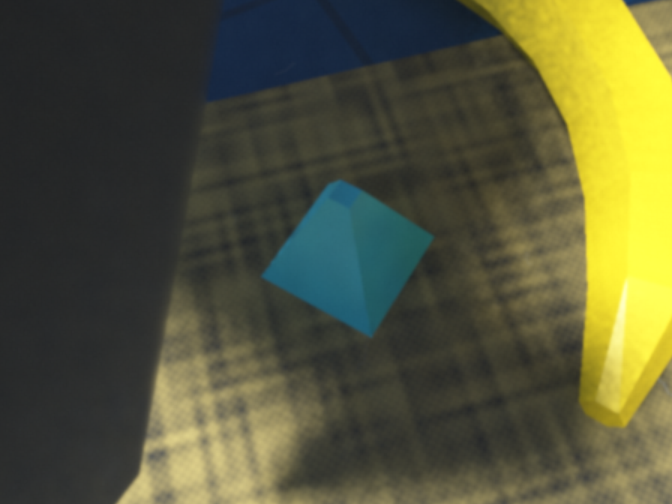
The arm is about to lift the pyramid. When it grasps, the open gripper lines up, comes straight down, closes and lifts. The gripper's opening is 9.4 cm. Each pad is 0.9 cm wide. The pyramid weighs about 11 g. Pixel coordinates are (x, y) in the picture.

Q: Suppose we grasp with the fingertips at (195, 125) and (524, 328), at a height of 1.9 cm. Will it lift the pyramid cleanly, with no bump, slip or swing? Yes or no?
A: Yes
